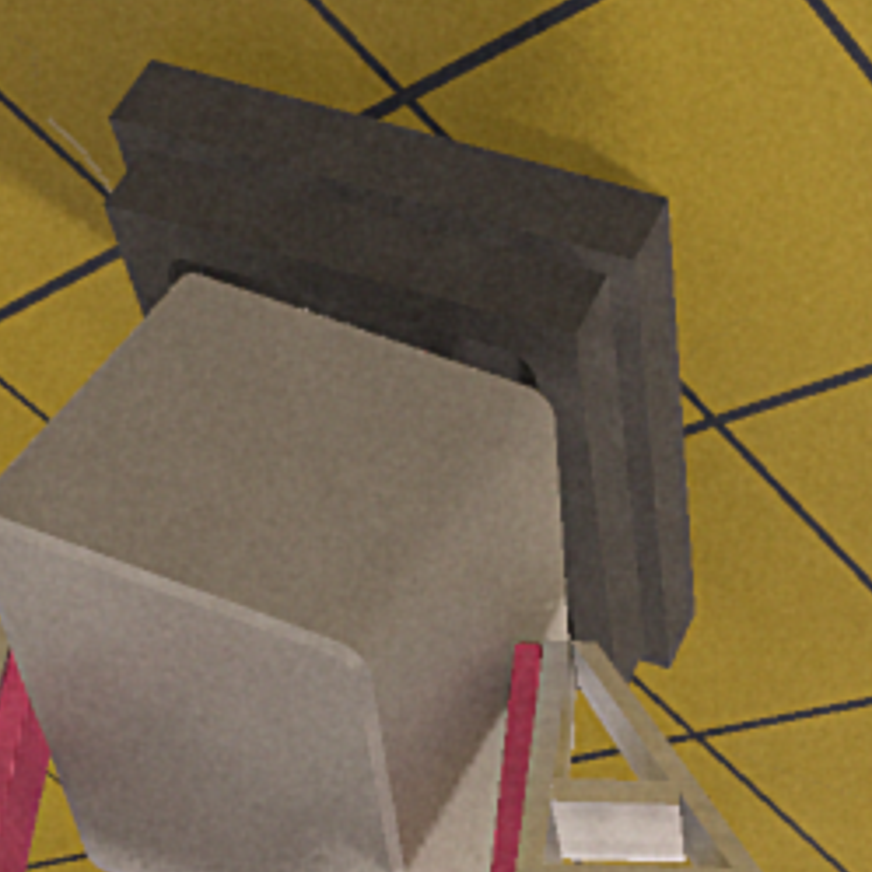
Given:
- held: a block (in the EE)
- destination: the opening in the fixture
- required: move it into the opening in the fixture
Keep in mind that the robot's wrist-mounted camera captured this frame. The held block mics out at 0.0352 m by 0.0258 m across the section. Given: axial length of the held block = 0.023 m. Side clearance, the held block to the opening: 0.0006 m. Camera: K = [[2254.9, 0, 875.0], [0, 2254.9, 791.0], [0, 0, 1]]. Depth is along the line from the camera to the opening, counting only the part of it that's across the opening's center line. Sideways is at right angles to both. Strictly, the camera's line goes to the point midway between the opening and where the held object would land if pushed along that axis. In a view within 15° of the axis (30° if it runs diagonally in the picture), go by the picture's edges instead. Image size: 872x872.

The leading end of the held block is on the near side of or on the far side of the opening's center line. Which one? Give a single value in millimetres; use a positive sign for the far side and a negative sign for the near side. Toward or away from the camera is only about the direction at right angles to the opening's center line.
-11.3
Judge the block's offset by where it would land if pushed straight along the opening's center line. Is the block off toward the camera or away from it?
toward
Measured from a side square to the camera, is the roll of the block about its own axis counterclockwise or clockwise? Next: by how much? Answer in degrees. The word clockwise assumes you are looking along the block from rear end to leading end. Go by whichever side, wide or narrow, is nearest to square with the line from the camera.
29° counterclockwise
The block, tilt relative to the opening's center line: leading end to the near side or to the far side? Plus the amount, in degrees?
4° to the far side
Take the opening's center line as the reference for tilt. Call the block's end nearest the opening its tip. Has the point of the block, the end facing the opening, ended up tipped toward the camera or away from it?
Away from it
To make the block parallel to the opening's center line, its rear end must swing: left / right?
right
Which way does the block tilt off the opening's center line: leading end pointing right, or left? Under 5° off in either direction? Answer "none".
right
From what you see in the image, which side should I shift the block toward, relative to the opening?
The left
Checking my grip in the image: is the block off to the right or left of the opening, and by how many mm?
Right, 2.1 mm
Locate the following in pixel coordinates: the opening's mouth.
[386, 477]
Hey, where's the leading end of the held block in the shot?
[395, 524]
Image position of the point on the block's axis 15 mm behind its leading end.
[277, 682]
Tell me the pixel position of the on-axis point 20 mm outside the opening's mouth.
[262, 693]
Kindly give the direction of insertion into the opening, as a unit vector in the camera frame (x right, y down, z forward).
[0.32, -0.81, 0.49]
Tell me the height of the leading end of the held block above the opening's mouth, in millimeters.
9.7
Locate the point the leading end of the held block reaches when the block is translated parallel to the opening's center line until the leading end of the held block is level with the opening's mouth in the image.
[455, 418]
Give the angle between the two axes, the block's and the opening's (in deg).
7
